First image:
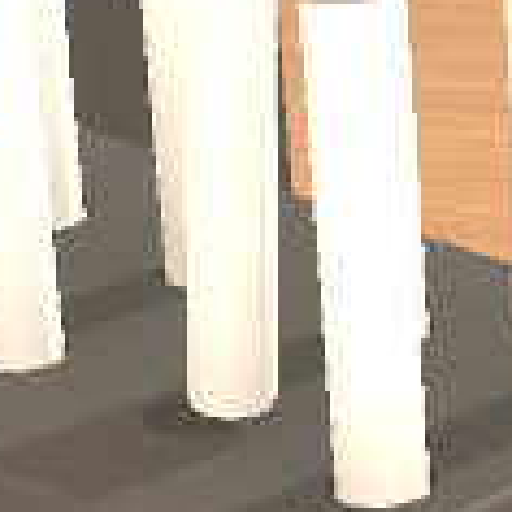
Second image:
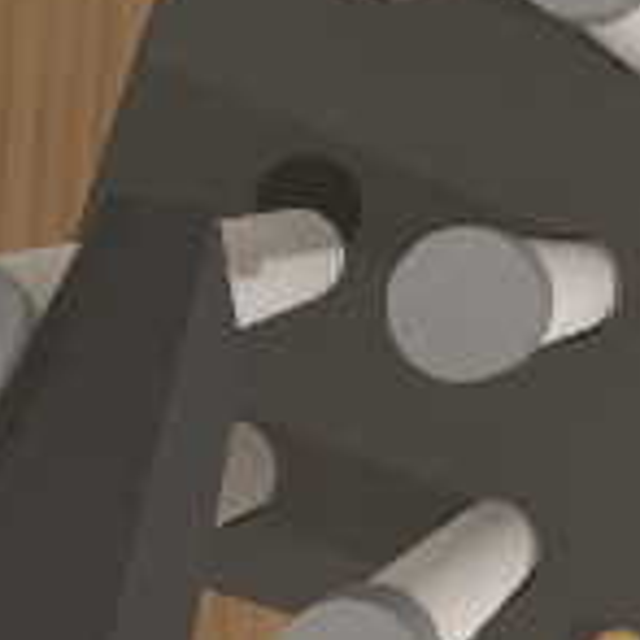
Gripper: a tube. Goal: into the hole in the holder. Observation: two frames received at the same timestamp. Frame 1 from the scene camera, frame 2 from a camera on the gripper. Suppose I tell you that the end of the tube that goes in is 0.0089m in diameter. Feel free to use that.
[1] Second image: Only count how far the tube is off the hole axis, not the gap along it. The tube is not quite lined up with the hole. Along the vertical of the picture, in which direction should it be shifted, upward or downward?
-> Upward

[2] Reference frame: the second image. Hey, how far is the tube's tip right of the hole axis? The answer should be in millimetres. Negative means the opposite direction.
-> -0.2

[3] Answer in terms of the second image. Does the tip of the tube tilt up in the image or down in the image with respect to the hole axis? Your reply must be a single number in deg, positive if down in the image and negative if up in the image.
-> -3

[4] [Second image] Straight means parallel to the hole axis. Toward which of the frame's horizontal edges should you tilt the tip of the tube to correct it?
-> Toward the bottom edge

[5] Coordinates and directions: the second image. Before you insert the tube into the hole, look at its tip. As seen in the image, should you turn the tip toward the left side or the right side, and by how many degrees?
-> The right side, 4 degrees

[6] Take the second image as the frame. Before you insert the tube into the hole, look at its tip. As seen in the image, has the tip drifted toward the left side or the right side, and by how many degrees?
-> The left side, 4 degrees
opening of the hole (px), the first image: (194, 414)
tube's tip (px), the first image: (232, 402)
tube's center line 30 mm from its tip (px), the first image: (230, 112)
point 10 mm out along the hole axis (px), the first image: (186, 322)
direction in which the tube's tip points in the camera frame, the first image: [0.01, 0.90, 0.44]
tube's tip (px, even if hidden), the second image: (298, 254)
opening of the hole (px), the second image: (307, 207)
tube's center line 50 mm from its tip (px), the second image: (168, 290)
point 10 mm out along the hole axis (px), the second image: (280, 205)
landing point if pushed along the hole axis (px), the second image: (304, 254)
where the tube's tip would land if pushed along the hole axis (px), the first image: (233, 422)
